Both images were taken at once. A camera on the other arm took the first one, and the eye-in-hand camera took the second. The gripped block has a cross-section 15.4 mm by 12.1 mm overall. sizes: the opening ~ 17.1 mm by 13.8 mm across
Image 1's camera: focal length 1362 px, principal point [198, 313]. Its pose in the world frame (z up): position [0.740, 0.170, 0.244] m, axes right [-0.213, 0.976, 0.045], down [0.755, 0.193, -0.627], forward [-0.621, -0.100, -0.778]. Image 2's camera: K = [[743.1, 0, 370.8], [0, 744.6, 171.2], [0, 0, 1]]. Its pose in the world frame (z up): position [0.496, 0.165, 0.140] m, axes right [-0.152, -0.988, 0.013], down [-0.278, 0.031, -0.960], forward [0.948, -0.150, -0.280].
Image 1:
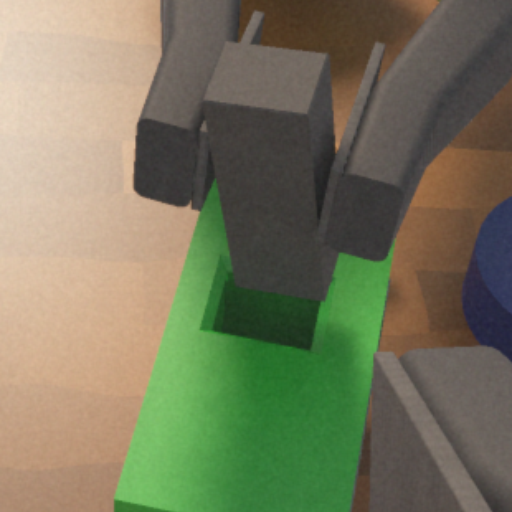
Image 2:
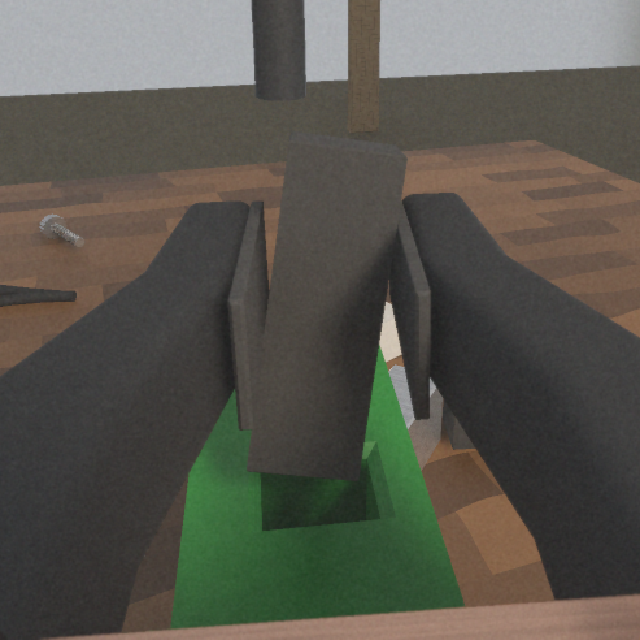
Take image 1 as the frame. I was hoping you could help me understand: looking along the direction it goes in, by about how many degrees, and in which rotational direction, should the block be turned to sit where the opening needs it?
5° counterclockwise
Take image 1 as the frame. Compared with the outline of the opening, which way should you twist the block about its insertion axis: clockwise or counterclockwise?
Twist it counterclockwise.
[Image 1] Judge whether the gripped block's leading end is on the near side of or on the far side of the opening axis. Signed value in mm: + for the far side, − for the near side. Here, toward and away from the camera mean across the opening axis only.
2.6
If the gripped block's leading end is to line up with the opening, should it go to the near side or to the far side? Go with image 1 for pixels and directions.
Near side
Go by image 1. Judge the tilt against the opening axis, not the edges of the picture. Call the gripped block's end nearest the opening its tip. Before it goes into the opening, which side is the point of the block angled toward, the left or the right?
It's angled toward the right.
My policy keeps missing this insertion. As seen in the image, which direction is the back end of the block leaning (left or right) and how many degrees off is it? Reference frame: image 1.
Left, 9 degrees
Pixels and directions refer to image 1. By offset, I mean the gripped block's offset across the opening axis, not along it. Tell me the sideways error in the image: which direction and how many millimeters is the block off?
Right, 2.5 mm
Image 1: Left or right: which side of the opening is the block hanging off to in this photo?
right
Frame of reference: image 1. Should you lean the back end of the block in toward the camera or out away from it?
away
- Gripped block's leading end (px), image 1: [289, 266]
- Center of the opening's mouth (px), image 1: [269, 303]
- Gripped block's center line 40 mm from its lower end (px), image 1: [269, 104]
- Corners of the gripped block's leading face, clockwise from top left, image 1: [254, 230], [342, 245], [325, 302], [235, 287]
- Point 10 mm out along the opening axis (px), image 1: [274, 265]
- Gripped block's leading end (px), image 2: [303, 454]
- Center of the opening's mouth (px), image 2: [317, 482]
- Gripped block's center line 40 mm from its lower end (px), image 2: [340, 183]
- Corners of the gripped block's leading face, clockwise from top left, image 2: [252, 428], [353, 438], [358, 482], [246, 472]
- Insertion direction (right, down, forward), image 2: [-0.01, 0.96, 0.28]
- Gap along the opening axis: 7.3 mm
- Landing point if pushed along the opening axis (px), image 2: [303, 497]
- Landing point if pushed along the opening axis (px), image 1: [285, 293]
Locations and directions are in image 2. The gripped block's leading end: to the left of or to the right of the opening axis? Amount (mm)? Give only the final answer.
Left, 2.1 mm
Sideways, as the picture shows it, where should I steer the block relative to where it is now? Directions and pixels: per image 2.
Further right
